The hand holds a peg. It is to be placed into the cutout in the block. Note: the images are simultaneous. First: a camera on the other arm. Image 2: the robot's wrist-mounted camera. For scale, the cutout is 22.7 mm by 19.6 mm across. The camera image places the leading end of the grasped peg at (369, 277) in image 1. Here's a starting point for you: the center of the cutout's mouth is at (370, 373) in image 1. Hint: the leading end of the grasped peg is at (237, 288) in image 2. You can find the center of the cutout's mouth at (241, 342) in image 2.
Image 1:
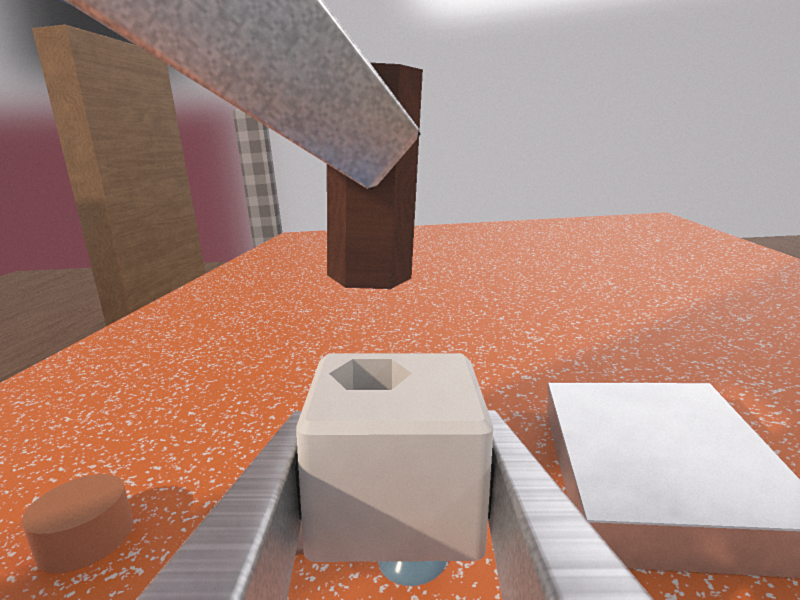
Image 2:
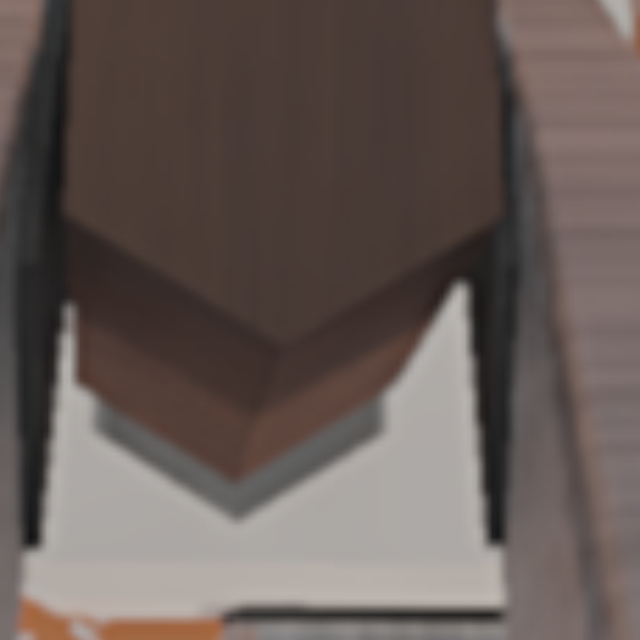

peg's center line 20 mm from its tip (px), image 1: (371, 198)
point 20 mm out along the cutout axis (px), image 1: (369, 302)
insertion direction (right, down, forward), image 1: [0.00, 0.96, 0.28]
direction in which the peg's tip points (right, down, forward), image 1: [-0.05, 0.94, 0.33]
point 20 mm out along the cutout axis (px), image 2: (239, 303)
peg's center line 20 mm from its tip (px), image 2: (254, 220)
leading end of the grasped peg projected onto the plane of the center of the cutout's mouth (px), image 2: (241, 342)
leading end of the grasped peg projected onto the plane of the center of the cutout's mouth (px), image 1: (370, 373)

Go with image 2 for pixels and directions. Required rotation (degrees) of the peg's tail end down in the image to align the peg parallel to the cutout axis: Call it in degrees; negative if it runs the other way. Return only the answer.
2

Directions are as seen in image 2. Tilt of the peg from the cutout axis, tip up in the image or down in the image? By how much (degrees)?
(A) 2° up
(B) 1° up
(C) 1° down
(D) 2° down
D

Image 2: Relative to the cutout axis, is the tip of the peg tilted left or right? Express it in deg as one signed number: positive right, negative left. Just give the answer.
-3

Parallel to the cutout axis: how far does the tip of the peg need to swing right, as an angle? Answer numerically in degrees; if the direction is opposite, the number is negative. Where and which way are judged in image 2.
3

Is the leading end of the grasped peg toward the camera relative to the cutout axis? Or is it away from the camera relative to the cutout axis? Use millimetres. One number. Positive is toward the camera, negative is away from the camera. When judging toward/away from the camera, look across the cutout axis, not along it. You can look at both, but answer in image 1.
-0.1
